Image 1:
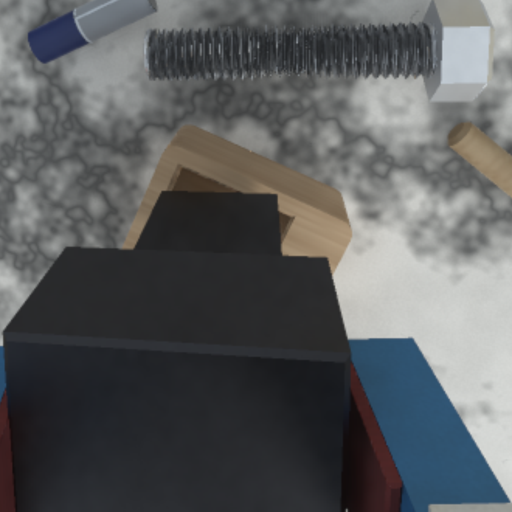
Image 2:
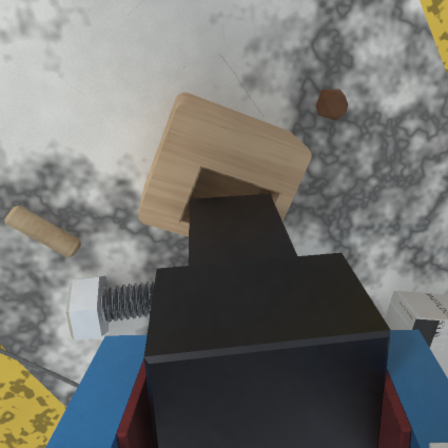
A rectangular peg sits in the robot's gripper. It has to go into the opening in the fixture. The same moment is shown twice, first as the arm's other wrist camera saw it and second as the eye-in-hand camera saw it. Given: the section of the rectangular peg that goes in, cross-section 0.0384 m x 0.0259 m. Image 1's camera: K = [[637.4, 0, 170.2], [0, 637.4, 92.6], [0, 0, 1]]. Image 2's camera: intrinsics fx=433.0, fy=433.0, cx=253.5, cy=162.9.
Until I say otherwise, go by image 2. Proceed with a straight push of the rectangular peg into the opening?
Not yet. Tilt the rectangular peg's rear end 2.1 deg right, pivoting on its tip. Roll it 23.5 deg clockwise, as seen from its rear end. Move the rectangular peg 1.7 mm right and 2.8 mm closer to the camera. Then push it straight in.
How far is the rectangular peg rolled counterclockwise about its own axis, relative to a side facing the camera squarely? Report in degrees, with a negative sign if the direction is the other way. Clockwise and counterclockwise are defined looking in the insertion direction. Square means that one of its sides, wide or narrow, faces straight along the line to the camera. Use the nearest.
-7.8
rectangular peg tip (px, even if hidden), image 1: (219, 227)
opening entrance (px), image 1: (218, 228)
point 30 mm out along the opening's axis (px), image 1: (208, 265)
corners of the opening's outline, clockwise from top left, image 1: (179, 167), (291, 217), (256, 289), (148, 238)
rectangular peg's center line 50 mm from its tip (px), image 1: (207, 298)
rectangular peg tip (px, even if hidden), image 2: (231, 219)
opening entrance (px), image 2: (231, 207)
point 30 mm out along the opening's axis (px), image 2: (239, 235)
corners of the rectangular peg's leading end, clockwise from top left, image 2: (192, 200), (267, 195), (267, 238), (195, 244)
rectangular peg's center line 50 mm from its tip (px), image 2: (241, 277)
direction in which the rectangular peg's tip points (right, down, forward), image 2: [-0.13, -0.31, 0.94]
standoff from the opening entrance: 7.0 mm
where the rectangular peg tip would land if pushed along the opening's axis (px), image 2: (229, 213)
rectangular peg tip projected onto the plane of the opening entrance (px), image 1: (221, 220)
